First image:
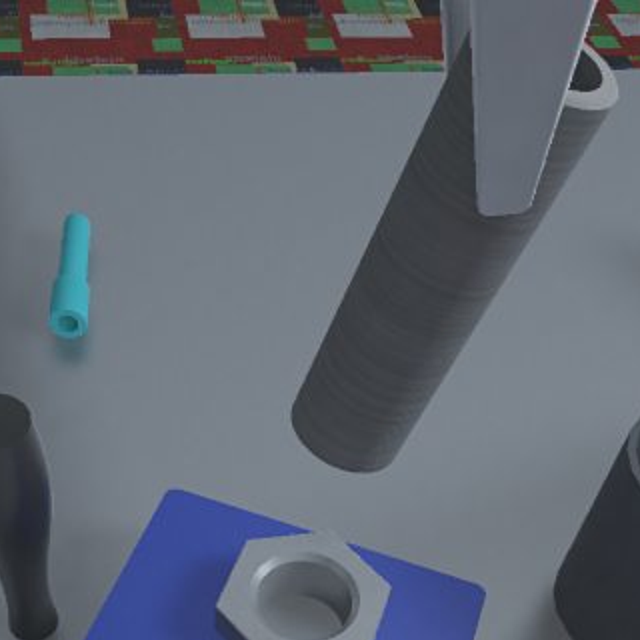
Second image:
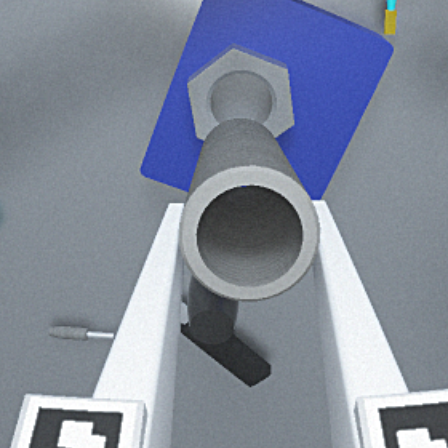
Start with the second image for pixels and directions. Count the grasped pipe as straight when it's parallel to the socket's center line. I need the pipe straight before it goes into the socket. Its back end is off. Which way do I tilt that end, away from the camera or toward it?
Away from the camera.
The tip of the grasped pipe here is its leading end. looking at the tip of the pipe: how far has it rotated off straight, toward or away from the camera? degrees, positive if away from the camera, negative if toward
+13.8°
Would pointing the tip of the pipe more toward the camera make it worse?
No
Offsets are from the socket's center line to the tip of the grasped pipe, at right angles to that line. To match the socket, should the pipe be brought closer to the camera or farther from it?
Farther
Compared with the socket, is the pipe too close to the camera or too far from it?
Too close
